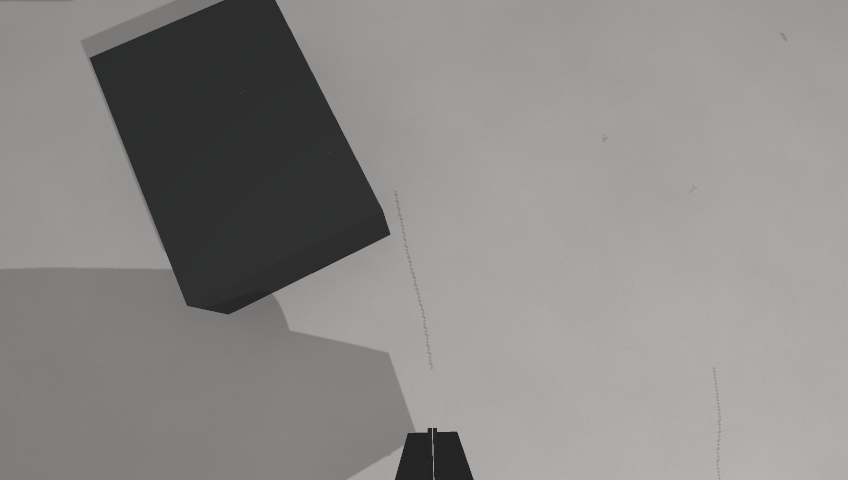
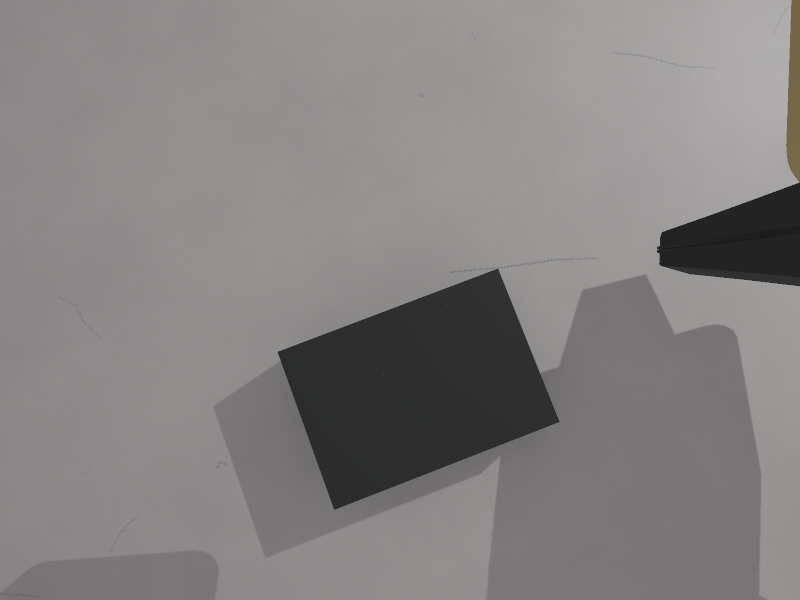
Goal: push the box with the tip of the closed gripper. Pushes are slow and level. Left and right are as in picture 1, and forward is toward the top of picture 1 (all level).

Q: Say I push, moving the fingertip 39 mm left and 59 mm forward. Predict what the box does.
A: It slides along with almost no turn.

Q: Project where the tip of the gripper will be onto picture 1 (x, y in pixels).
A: [286, 217]

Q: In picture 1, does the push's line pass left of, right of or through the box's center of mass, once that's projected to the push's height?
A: Through it
